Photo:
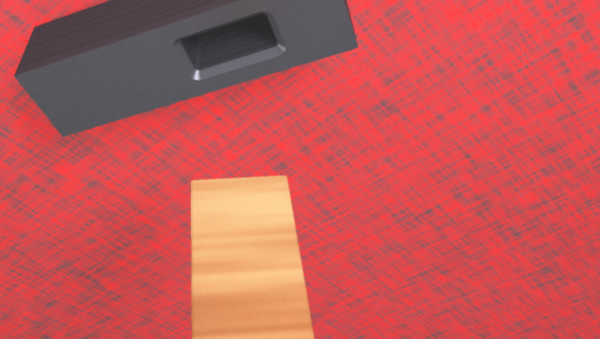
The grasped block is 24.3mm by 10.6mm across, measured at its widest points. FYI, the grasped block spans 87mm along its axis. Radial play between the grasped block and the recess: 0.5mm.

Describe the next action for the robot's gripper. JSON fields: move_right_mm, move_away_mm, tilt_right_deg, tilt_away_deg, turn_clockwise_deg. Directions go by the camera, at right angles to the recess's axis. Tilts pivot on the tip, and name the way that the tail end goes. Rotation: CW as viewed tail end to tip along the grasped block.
{"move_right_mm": -2.6, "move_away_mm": -20.2, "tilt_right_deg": -3, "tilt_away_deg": 3, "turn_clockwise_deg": -21}
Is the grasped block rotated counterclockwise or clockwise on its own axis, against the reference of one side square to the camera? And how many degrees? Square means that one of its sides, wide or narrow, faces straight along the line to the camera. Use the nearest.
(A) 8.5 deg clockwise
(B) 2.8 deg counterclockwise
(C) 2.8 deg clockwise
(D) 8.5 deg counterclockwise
C
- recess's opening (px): [229, 47]
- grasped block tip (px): [239, 190]
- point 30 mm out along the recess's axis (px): [228, 120]
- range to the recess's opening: 17.6 cm
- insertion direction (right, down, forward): [-0.02, -0.67, 0.74]
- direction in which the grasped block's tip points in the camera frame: [-0.07, -0.64, 0.77]
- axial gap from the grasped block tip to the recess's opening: 34.7 mm
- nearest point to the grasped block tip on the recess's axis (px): [228, 133]
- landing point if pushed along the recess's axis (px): [238, 102]
